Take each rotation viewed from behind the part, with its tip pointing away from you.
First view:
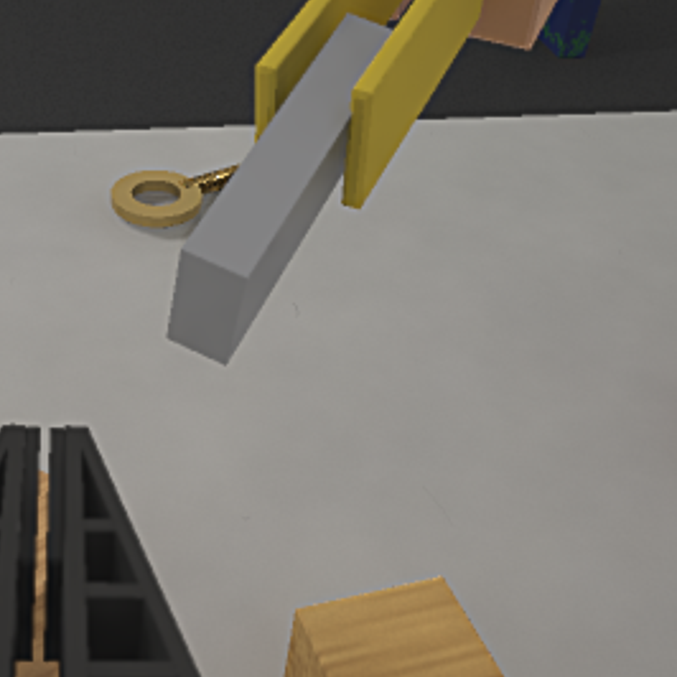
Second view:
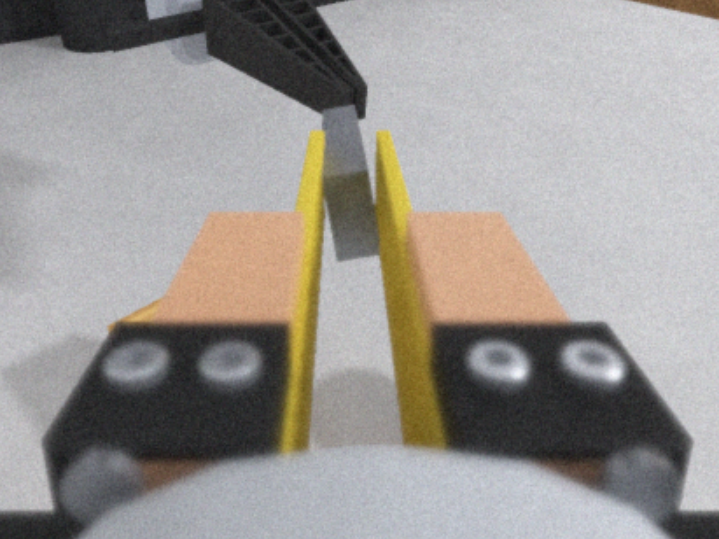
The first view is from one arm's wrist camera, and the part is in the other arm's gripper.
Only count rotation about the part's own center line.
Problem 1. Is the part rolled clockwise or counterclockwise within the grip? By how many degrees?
Counterclockwise, 10°
